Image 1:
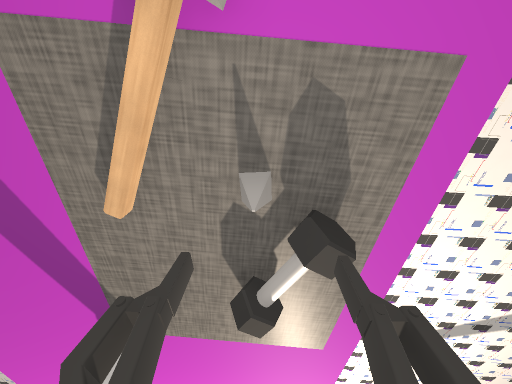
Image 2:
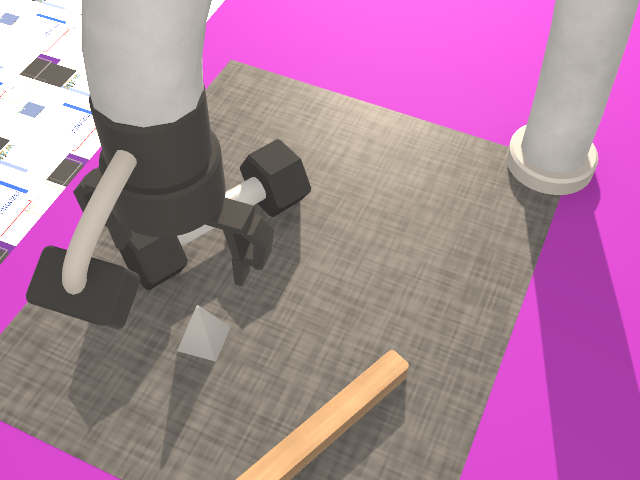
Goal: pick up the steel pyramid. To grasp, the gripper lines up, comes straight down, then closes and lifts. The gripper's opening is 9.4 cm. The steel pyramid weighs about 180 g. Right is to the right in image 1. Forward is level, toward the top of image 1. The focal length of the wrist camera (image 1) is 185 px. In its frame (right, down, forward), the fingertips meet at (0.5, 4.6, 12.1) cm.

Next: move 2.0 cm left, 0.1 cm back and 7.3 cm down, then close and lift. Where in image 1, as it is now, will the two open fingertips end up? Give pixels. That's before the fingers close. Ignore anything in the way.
(197, 204) and (289, 206)

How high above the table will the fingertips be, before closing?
3.1 cm

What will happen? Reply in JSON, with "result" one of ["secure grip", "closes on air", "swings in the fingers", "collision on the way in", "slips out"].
{"result": "secure grip"}

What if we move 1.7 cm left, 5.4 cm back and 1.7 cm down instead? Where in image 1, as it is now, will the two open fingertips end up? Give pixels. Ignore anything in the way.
(189, 289) and (296, 292)

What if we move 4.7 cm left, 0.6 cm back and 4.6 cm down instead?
(160, 224) and (263, 226)

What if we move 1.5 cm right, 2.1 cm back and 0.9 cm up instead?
(214, 294) and (356, 299)

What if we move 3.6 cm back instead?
(199, 295) and (326, 299)
